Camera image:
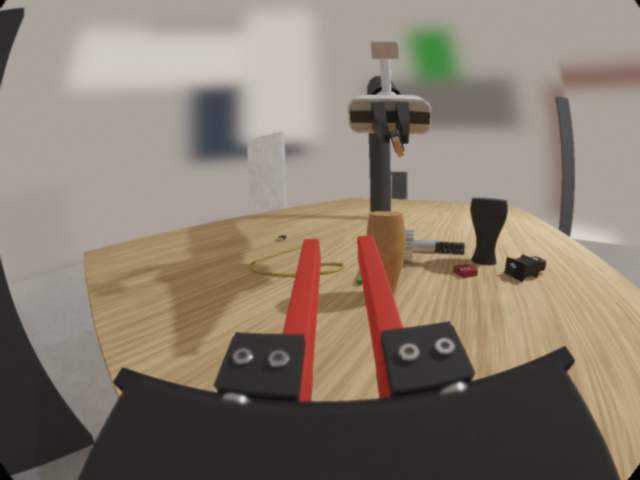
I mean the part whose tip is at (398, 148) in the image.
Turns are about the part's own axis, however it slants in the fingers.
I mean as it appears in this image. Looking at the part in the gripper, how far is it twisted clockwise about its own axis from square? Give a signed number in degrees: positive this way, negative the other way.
-18.9
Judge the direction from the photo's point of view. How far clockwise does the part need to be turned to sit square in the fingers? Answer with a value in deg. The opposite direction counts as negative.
18.9
